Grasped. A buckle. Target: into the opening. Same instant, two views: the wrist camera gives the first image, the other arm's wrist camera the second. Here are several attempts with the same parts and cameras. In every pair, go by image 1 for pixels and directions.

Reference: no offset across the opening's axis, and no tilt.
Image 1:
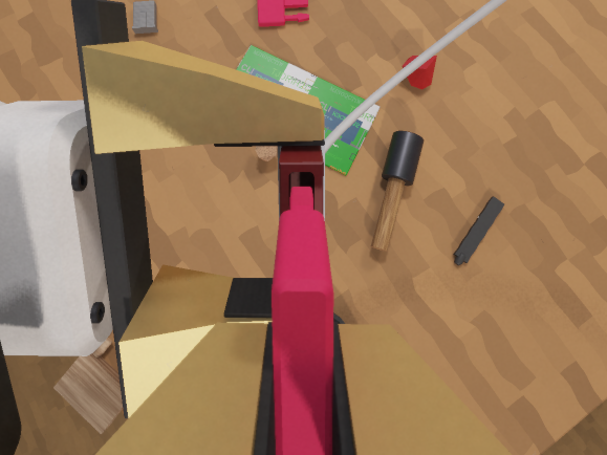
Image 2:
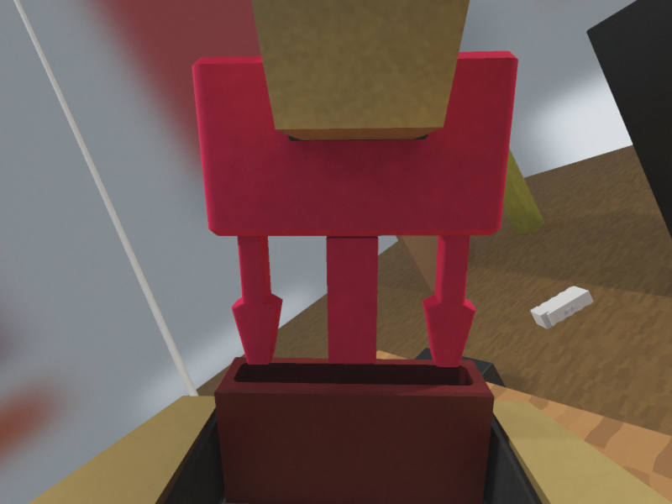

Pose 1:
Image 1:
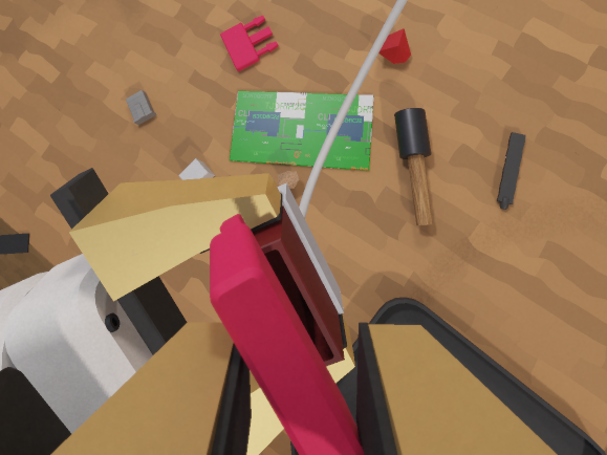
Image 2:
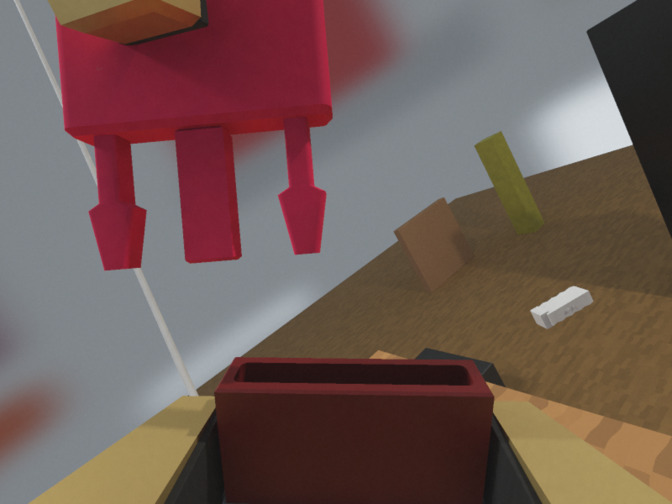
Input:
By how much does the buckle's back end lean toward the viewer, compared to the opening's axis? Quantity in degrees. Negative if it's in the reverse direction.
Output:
11
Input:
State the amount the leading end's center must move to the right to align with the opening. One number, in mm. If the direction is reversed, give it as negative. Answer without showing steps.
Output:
8.3
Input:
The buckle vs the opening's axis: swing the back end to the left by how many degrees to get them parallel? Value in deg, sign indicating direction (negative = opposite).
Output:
10
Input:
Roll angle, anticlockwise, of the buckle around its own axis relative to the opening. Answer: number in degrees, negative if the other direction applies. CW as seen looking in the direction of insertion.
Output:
1
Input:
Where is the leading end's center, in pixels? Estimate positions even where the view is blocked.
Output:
(265, 280)

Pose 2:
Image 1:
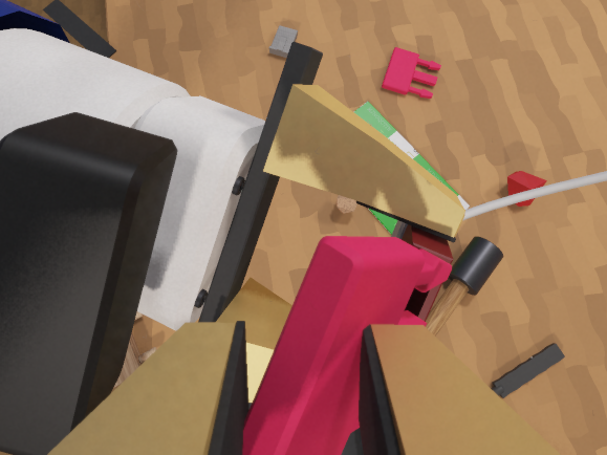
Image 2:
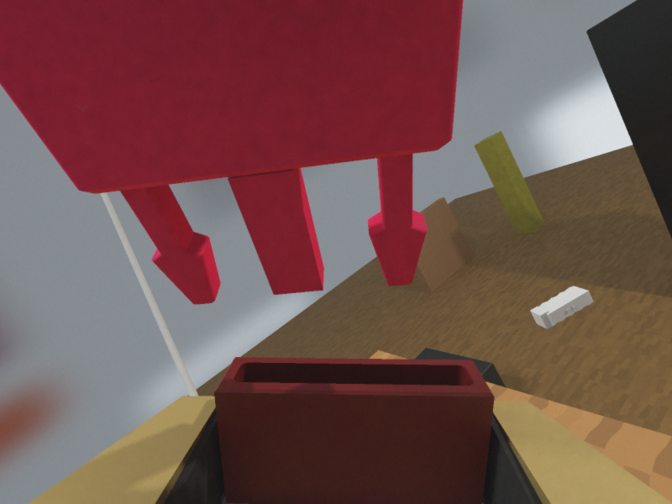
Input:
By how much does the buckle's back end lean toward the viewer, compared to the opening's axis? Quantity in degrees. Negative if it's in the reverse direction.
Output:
18
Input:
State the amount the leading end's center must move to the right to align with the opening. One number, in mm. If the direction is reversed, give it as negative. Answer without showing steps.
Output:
-2.4
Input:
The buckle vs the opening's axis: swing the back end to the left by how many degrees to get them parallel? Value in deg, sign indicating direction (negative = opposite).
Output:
-23
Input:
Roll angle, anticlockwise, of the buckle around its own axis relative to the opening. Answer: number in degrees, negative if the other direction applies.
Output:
0
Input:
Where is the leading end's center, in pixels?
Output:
(411, 332)

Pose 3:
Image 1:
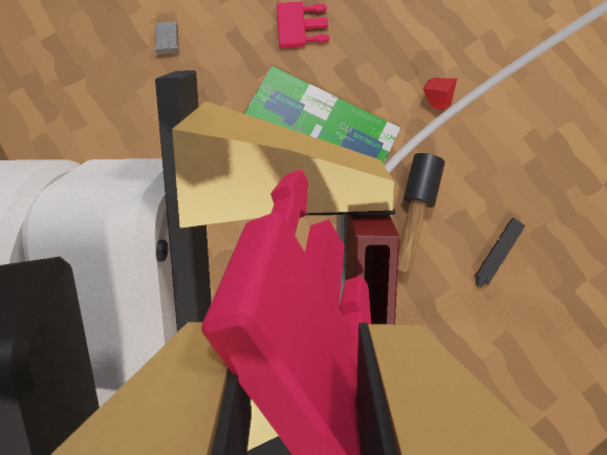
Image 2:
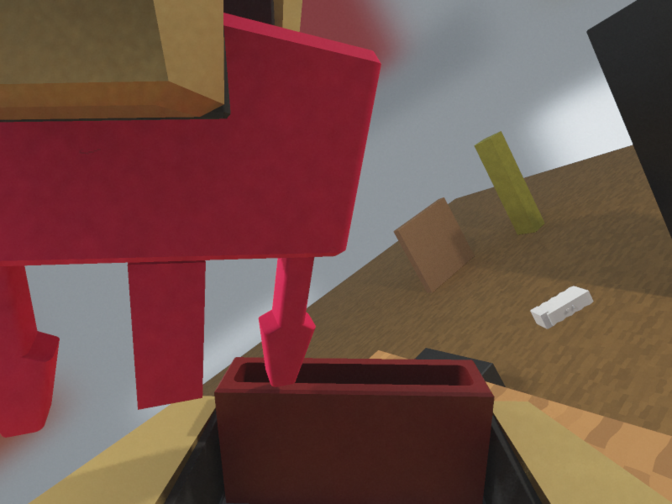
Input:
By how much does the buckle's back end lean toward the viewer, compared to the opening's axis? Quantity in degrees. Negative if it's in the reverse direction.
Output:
-9
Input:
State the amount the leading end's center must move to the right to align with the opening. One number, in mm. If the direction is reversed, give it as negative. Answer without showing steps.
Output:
6.7
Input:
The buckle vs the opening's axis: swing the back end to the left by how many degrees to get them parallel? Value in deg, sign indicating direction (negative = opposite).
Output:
-10
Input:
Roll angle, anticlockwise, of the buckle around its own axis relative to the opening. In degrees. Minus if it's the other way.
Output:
27
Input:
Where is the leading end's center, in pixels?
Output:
(327, 234)

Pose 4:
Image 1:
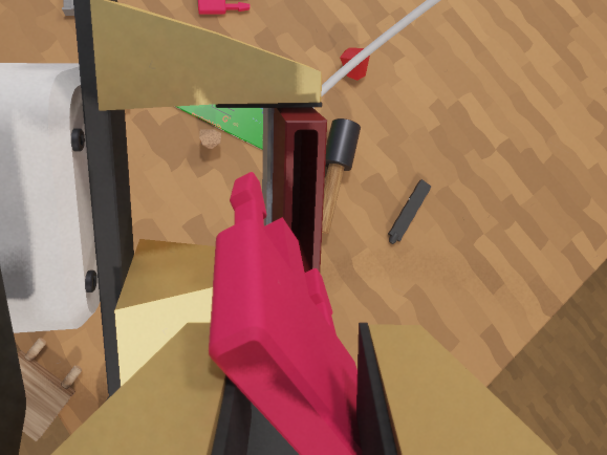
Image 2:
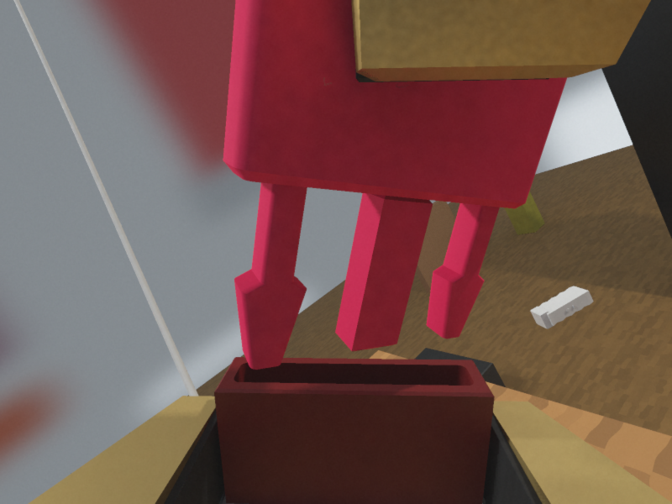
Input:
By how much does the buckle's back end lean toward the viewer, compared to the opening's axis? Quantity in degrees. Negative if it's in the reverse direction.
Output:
-9
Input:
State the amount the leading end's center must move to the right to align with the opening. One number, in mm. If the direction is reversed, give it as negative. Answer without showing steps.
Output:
6.9
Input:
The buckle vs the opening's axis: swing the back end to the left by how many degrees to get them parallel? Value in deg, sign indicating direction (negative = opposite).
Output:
-6
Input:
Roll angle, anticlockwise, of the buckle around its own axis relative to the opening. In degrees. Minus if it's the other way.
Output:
31
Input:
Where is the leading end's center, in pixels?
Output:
(281, 232)

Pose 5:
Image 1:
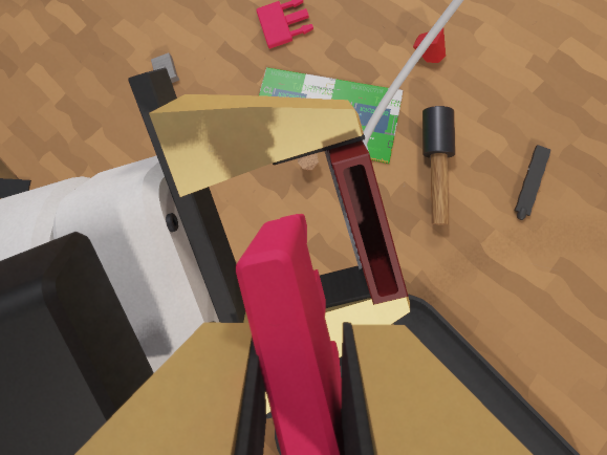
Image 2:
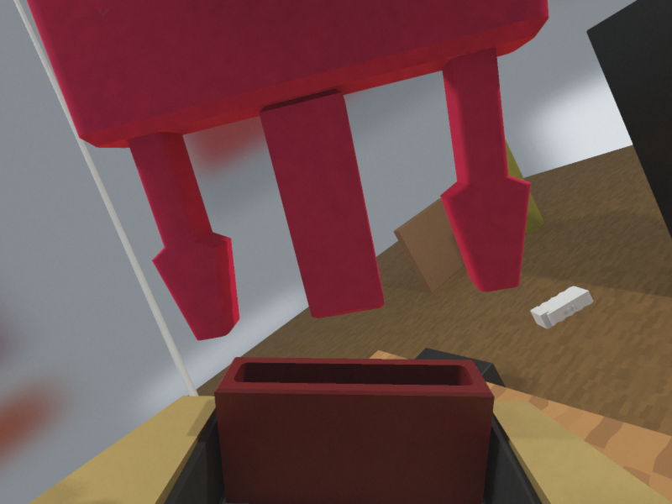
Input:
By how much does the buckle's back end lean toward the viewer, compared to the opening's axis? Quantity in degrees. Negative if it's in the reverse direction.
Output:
12
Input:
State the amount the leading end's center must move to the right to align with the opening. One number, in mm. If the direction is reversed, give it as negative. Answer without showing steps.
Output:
16.4
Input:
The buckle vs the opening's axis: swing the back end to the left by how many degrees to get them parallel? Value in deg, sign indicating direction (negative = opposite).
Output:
-2
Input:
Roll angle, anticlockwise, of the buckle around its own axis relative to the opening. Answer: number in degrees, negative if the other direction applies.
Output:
-2
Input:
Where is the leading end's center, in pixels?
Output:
(312, 286)
